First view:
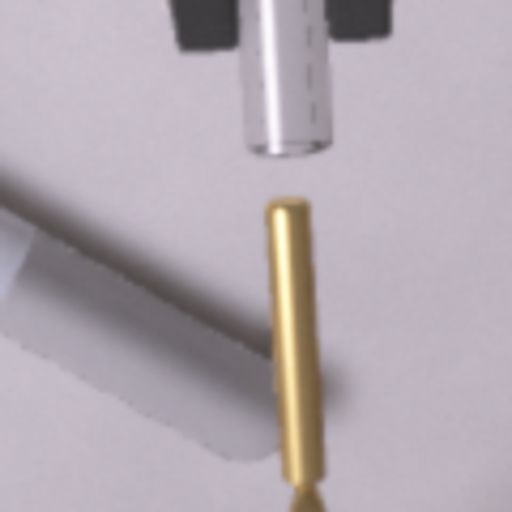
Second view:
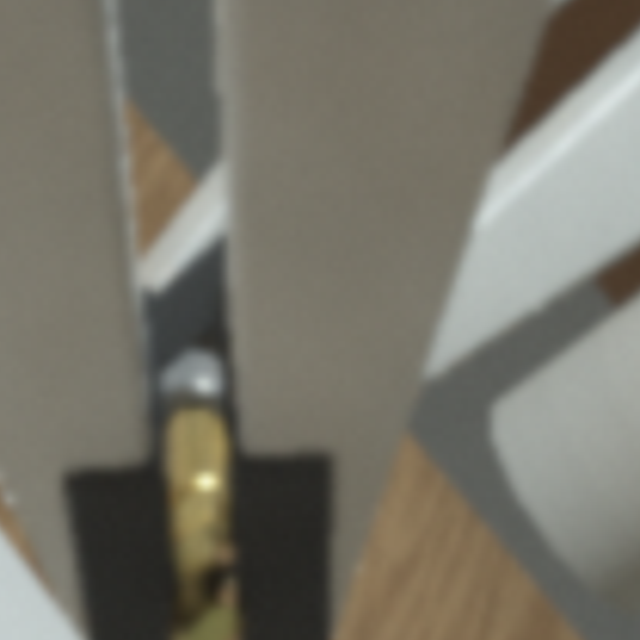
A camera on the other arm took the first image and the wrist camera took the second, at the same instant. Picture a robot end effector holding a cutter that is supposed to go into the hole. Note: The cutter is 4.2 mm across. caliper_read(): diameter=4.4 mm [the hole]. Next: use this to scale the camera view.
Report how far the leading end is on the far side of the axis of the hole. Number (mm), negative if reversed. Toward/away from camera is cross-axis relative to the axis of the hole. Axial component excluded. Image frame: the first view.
-0.4
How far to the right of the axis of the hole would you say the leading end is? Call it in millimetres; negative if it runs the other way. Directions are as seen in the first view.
-0.5
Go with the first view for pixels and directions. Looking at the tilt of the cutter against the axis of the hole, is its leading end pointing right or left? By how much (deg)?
0 degrees
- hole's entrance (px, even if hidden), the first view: (290, 148)
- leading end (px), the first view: (287, 200)
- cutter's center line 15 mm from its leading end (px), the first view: (297, 362)
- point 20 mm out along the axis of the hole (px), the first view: (302, 364)
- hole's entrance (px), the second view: (194, 431)
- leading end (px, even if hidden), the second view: (195, 434)
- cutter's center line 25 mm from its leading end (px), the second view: (200, 504)
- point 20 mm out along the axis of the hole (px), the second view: (197, 483)
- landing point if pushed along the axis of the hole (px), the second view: (194, 423)
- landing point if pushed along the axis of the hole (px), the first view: (284, 149)
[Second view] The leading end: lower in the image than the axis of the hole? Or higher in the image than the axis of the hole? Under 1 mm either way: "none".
none
